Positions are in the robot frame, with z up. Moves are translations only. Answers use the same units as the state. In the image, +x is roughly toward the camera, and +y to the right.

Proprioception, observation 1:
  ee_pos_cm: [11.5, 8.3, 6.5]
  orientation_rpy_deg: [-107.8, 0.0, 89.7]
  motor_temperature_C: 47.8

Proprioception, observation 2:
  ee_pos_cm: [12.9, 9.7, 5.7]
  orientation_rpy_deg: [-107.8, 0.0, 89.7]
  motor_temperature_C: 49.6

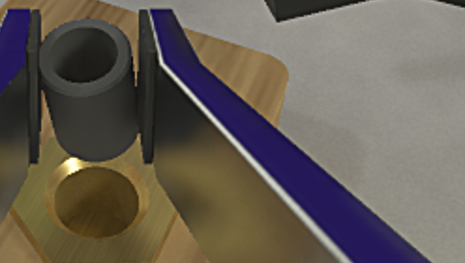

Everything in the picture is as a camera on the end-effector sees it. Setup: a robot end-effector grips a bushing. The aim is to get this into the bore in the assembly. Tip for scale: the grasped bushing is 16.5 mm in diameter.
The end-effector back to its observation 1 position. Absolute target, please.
[11.5, 8.3, 6.5]
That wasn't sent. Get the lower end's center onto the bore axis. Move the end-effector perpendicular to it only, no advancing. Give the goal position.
[13.4, 9.7, 5.7]
